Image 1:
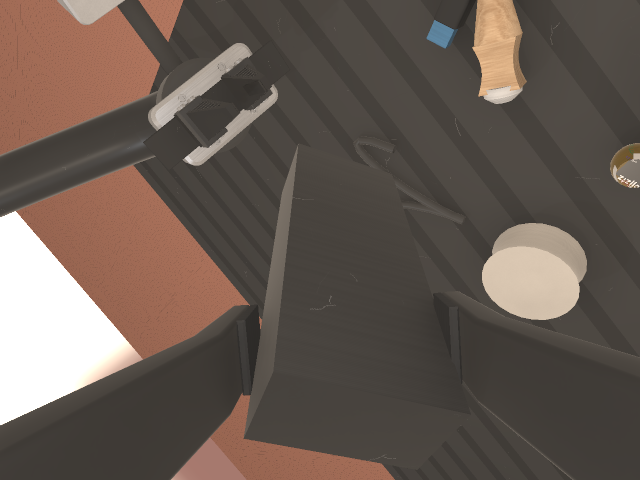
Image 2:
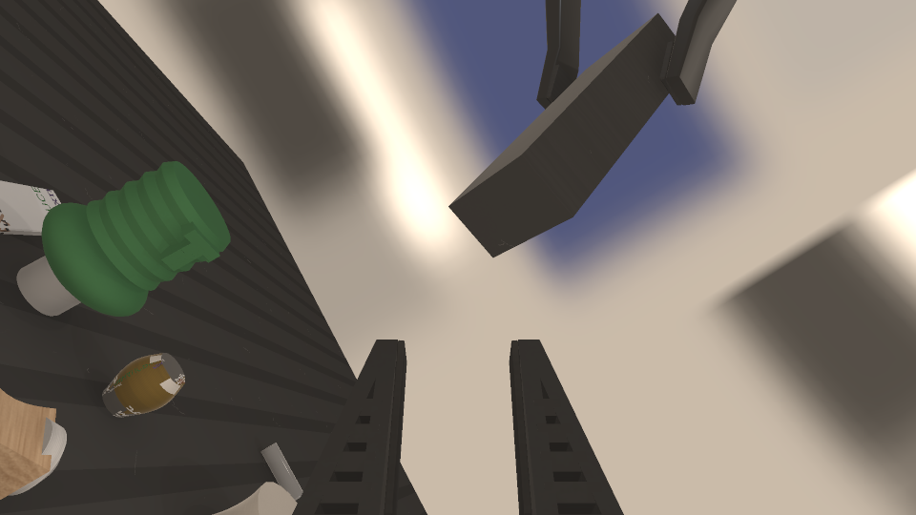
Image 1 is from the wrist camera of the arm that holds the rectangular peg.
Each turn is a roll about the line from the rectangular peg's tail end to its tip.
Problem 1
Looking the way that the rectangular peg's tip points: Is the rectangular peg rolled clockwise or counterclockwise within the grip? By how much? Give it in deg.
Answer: clockwise, 24°
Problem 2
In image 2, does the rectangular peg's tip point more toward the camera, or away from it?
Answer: toward
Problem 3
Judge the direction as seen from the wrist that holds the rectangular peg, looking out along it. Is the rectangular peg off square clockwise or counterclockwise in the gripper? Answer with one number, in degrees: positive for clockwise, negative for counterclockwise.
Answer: 24
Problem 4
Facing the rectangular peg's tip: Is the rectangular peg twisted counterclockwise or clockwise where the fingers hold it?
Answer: counterclockwise
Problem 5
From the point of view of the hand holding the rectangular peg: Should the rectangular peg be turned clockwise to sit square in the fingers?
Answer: no
